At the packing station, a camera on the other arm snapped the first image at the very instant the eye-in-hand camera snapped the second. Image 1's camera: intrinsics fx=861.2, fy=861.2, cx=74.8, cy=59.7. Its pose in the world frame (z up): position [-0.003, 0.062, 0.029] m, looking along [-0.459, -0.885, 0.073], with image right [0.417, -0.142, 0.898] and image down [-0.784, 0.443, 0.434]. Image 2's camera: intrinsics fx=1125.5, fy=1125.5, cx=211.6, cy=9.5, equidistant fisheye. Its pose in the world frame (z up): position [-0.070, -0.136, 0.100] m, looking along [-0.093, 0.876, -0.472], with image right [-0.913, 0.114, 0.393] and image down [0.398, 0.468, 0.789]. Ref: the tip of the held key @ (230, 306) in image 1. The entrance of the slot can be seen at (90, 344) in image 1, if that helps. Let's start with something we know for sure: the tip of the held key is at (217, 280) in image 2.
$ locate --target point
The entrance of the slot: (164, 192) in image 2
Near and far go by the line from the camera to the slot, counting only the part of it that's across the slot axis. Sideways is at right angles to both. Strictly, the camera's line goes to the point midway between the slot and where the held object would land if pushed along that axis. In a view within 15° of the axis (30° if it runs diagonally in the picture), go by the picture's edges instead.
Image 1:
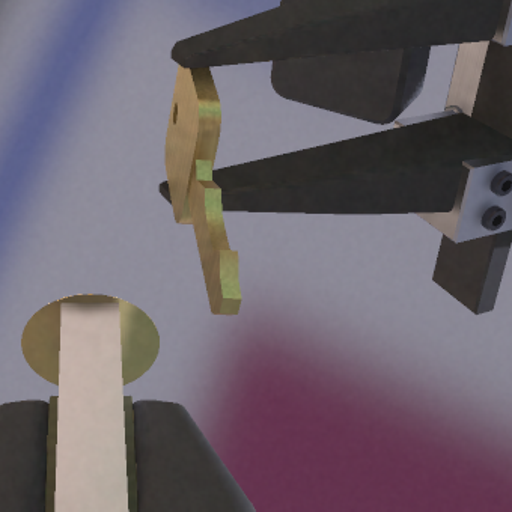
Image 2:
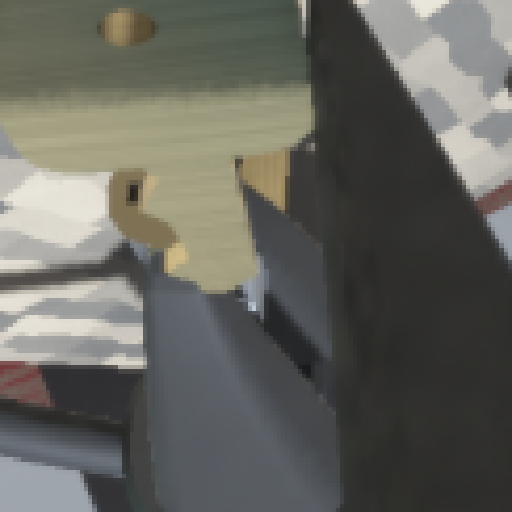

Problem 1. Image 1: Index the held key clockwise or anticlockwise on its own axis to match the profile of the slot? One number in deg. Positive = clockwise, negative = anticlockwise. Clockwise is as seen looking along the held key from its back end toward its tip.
6
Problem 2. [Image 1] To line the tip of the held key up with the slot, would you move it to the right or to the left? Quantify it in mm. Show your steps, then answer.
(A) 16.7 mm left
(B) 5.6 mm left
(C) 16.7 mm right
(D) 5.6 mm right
Tip at (230, 306), slot at (90, 344)
Gap along the axis ≈ 15.3 mm
Pushed straight in, it lands at (250, 407)
Its miss has a component of 152.3 px to the right
Scale that way ≈ 9.12 px/mm
Offset = 152.3 / 9.12 = 16.7 mm
Final answer: A
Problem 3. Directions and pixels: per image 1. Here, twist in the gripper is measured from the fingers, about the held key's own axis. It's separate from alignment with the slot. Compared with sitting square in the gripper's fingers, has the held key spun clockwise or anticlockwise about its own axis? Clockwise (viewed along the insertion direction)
anticlockwise
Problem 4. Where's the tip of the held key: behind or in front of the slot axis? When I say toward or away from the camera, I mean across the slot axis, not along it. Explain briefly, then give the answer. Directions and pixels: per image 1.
Image 1: tip at (230, 306), slot at (90, 344)
Image 2: tip at (217, 280), slot at (164, 192)
Let g be the gap along the axis, d the offset away from image 1's camera, and s the offset to the right in image 1
s ≈ 16.7 mm
In image 1 it looks 4.7 mm out along the axis: 0.75 g - 0.66 d + 0.08 s = 4.7
In image 2 it looks 1.0 mm across the axis (right is positive): 0.84 d - 0.55 s = 1.0
Solving: g = 15.2 mm, d = 12.1 mm
Final answer: behind
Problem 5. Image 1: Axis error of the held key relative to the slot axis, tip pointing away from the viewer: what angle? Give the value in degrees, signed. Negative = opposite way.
-2
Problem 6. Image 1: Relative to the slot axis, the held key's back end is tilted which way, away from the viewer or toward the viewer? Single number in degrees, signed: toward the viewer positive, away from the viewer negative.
-2
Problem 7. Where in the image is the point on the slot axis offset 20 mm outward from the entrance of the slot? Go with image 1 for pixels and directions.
(89, 221)
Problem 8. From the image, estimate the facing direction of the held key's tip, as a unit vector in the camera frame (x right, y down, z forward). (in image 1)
[0.01, 0.47, -0.88]
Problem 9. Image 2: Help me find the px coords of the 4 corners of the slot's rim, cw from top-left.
(128, 182), (202, 180), (201, 202), (126, 203)
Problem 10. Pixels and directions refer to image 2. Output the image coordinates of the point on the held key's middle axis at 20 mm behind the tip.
(187, 191)
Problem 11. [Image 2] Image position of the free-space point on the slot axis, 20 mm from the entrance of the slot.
(126, 110)
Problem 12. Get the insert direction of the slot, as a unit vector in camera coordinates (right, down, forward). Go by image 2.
[0.17, 0.58, 0.80]
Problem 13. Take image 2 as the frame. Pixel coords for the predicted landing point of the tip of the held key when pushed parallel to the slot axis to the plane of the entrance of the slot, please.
(239, 329)
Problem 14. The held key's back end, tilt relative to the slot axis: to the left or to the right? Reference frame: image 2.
right
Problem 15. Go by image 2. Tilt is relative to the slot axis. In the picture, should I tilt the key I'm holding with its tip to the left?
No
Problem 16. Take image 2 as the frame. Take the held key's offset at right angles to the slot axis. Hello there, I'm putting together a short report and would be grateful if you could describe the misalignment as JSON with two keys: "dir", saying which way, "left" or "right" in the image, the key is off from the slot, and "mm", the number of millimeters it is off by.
{"dir": "right", "mm": 1.2}
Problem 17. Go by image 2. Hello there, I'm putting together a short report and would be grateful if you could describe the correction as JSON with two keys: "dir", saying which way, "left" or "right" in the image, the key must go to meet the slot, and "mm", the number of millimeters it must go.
{"dir": "left", "mm": 1.2}
